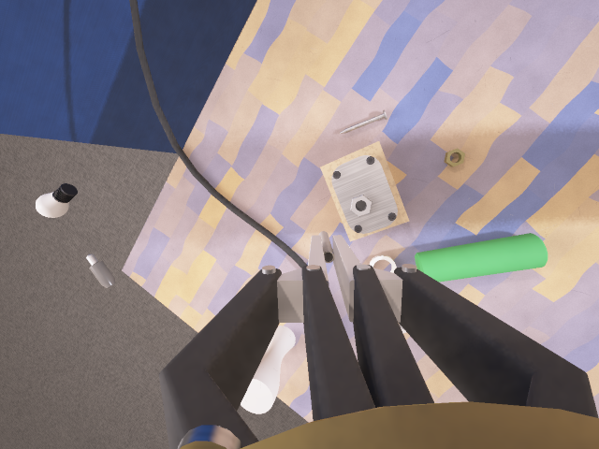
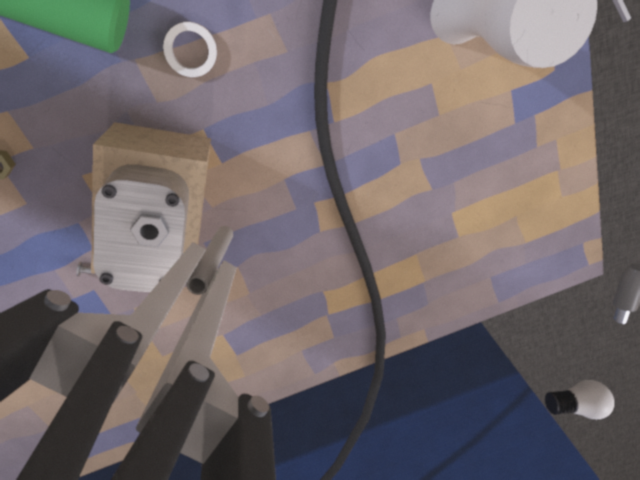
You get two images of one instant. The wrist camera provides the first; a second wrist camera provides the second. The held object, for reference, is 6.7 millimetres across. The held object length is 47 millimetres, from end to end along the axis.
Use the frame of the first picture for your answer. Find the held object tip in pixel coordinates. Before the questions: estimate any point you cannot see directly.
(323, 235)

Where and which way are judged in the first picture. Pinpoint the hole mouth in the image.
(361, 205)

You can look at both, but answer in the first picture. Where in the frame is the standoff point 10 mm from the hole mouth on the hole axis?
(360, 207)

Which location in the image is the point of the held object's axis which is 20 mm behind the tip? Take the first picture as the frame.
(325, 243)

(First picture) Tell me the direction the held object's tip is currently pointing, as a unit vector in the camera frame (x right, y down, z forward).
[0.03, -0.19, 0.98]

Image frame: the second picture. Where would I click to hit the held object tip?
(224, 233)

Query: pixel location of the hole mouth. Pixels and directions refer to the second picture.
(149, 232)

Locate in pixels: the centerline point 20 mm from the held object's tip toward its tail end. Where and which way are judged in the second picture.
(214, 252)

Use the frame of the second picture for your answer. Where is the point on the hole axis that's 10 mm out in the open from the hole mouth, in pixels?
(145, 243)

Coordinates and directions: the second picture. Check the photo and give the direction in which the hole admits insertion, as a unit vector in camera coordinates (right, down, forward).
[-0.15, -0.44, 0.88]

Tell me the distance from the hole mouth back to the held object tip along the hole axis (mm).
11

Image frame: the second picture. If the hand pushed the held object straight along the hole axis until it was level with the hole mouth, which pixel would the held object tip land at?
(225, 222)

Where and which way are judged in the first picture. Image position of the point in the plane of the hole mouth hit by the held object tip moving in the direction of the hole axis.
(325, 232)

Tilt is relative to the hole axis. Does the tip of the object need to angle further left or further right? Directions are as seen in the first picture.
Further right

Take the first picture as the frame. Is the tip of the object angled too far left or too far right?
Too far left

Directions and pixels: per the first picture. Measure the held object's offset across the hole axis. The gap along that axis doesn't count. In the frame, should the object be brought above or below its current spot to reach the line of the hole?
Above

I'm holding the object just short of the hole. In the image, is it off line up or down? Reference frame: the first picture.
down

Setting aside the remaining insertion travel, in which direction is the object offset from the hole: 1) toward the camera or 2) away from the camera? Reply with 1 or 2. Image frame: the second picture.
1

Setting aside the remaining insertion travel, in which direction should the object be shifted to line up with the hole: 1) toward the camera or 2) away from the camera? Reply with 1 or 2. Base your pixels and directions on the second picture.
2
